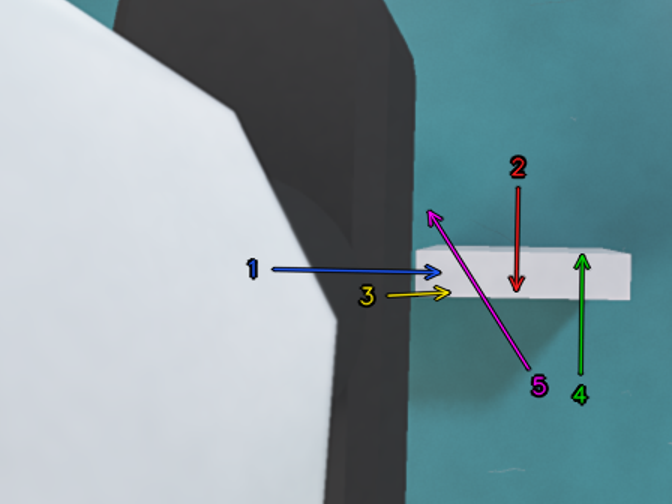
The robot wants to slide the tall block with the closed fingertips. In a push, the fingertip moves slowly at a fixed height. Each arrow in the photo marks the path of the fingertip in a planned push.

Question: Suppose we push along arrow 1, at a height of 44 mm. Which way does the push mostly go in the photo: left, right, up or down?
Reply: right

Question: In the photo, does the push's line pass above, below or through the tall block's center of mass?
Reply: Through it

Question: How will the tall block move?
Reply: It slides along with almost no turn.
